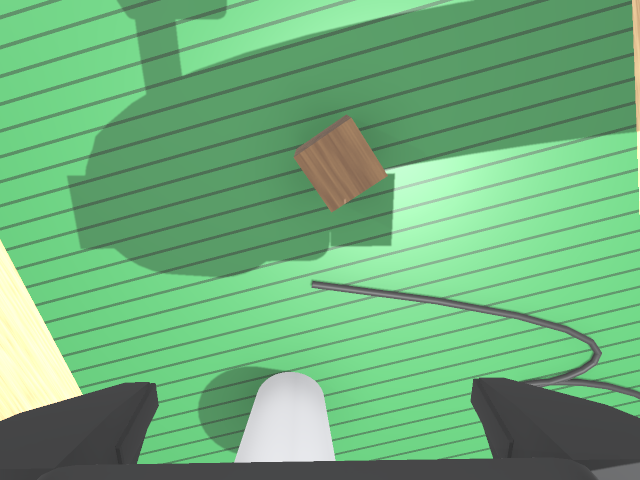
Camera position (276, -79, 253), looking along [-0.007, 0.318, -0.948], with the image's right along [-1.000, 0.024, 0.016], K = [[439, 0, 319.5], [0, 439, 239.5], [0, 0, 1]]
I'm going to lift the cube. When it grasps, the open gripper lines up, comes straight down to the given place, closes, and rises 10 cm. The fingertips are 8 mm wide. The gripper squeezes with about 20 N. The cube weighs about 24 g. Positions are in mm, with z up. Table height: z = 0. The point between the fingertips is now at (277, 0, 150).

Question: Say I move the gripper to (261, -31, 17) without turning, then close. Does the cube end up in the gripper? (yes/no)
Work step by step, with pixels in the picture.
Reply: Open fingertips: (261, 185) and (422, 184)
Their height above the table: 17 mm
Way in: clear.
The fingers overlap it by 17 mm from their tips.
Width at the pads: 40 mm
Once gripped, the pads press on it about 20° from head-on.
Weight: about 24 g
Center of mass: (339, 161), 12 mm horizontally from the middle of where it's gripped
The pads can hold that.
Answer: yes

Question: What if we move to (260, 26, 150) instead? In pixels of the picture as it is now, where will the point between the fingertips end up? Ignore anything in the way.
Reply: (373, 463)
